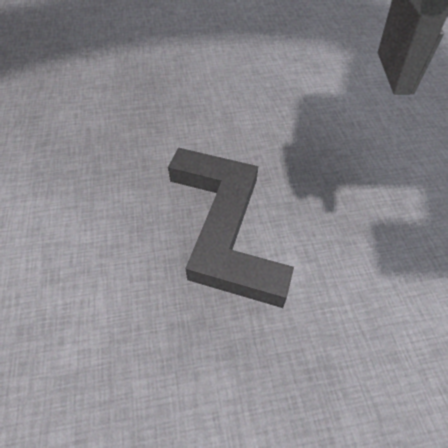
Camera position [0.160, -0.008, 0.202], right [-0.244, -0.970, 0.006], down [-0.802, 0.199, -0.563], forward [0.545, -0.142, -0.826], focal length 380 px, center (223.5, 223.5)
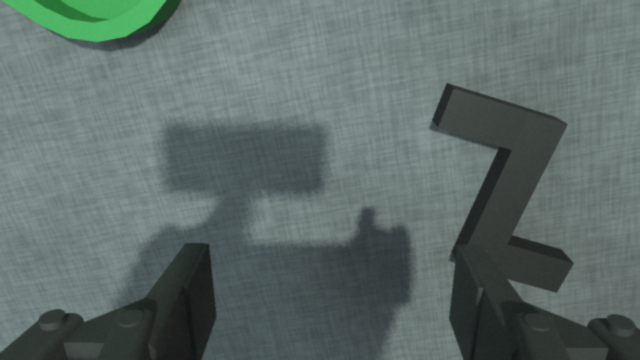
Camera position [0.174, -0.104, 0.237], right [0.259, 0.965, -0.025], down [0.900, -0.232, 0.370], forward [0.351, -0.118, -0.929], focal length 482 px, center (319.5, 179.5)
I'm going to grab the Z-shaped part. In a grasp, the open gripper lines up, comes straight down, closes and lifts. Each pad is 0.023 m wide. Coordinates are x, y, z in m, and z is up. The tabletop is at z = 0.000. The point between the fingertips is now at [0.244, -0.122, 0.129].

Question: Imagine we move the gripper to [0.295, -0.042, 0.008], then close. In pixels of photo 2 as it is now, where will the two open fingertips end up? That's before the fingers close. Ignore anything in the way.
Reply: [447, 197] and [570, 198]

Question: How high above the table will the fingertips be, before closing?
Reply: 0.008 m

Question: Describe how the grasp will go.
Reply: It's held firmly, and lifts cleanly.
